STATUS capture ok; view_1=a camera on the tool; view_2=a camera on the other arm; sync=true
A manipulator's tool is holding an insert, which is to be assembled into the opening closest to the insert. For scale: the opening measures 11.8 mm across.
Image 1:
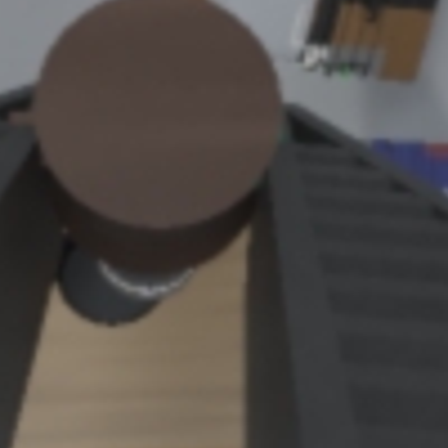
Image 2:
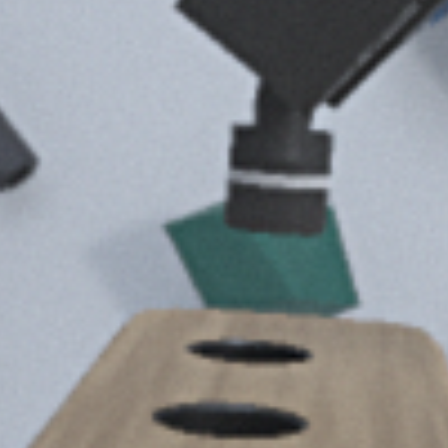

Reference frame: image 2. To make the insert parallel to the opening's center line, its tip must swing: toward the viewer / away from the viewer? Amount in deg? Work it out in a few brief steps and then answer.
If it were straight, the insert would be seen about 83° from end-on
It's seen about 85° from end-on
Its back end leans 85 - 83 = 2° away from the viewer, so its tip points toward the viewer
Answer: 2° away
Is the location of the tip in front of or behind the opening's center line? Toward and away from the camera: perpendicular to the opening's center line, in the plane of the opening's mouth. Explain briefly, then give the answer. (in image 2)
Image 2: tip at x=273, y=230, opening at x=249, y=351
Image 1: tip at x=147, y=250, opening at x=112, y=265
Let g be the gap along the axis, d the offset away from image 2's camera, and s the offset to the right in image 2
s ≈ 1.7 mm
In image 2 it looks 12.3 mm out along the axis: 0.98 g + 0.19 d = 12.3
In image 1 it looks 3.6 mm across the axis (right is positive): 1.0 d - 0.05 s = 3.6
Solving: g = 11.8 mm, d = 3.7 mm
Answer: Behind
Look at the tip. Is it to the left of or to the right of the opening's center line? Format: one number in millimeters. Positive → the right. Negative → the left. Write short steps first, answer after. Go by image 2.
Tip at x=273, y=230, opening at x=249, y=351
Gap along the axis ≈ 11.8 mm
Pushed straight in, it lands at x=266, y=345
Its miss has a component of 16.6 px to the right
Scale that way ≈ 9.94 px/mm
Offset = 16.6 / 9.94 = 1.7 mm
Answer: 1.7
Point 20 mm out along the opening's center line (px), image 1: x=107, y=213
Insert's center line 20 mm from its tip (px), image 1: x=151, y=198
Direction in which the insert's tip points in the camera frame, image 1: [-0.03, 0.42, 0.91]
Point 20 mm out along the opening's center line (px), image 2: x=261, y=149
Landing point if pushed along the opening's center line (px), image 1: x=148, y=278
